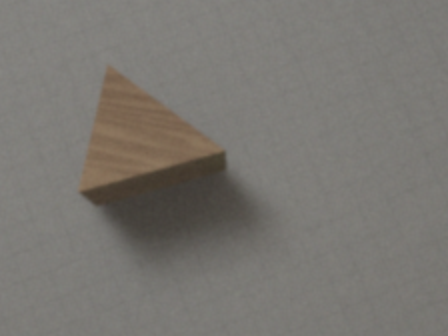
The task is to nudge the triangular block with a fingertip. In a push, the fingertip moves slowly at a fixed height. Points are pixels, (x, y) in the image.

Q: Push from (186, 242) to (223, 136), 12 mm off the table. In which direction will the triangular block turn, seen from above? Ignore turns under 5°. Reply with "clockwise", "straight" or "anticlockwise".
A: anticlockwise
